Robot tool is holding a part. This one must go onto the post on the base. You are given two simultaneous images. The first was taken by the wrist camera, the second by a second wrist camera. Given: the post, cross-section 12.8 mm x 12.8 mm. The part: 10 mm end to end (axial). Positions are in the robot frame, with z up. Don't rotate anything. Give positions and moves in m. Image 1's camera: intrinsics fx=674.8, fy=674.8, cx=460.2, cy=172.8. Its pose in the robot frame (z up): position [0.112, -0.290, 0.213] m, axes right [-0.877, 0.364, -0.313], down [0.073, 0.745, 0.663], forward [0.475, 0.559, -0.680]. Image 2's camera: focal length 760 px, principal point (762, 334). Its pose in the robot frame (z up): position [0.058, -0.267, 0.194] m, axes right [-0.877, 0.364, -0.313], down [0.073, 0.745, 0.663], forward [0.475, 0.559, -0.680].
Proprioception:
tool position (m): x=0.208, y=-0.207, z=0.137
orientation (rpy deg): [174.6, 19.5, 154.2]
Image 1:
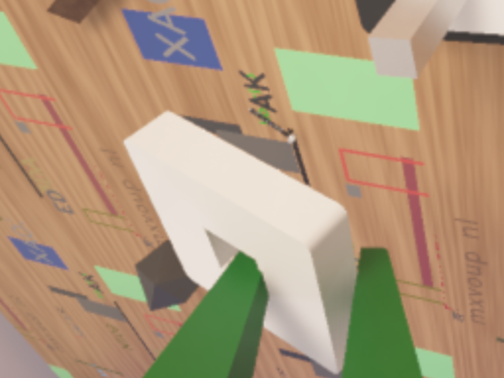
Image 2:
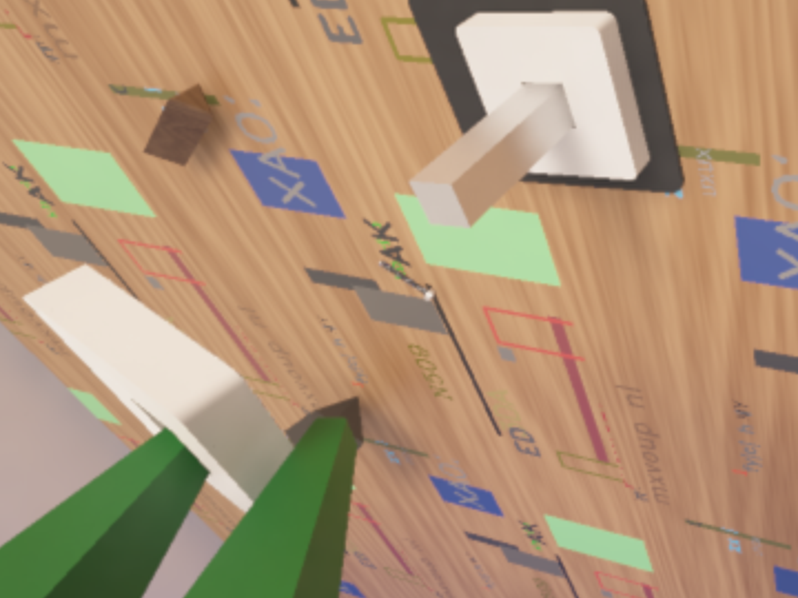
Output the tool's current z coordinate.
0.137
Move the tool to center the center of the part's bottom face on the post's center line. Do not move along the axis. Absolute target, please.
x=0.208, y=-0.207, z=0.137
